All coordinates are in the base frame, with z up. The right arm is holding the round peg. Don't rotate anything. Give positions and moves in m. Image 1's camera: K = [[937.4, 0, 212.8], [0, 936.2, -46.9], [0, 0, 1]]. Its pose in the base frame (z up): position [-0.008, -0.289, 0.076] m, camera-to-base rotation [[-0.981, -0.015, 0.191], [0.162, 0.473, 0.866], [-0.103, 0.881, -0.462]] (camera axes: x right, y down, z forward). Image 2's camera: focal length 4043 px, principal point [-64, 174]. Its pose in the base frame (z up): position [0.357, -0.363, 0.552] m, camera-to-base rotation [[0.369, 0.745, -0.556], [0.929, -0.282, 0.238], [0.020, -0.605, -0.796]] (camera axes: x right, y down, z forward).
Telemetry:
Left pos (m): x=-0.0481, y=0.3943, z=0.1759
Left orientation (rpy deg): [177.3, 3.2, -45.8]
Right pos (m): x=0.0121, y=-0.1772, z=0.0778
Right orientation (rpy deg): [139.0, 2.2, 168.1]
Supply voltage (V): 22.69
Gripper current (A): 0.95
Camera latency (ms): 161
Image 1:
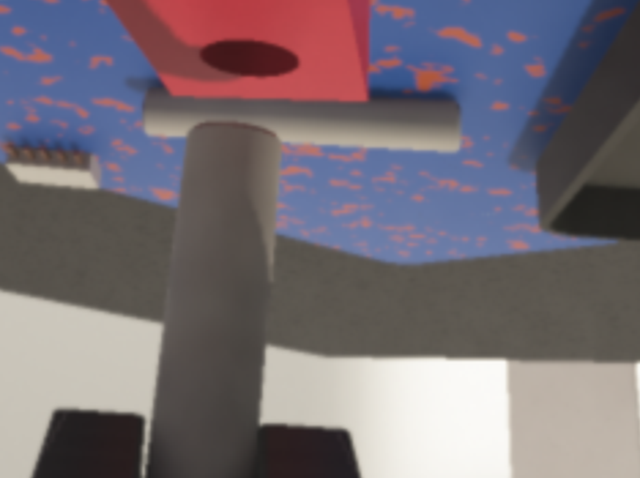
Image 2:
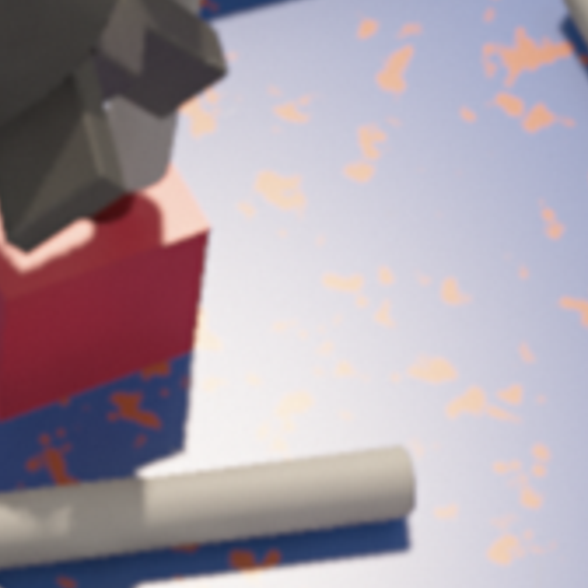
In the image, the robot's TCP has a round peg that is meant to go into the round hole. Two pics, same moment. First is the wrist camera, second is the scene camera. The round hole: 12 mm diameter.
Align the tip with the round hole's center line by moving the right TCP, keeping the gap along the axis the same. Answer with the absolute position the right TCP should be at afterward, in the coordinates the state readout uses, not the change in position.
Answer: x=0.0103, y=-0.1822, z=0.0778
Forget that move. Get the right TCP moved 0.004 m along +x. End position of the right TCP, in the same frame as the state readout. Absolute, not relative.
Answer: x=0.0161, y=-0.1772, z=0.0778
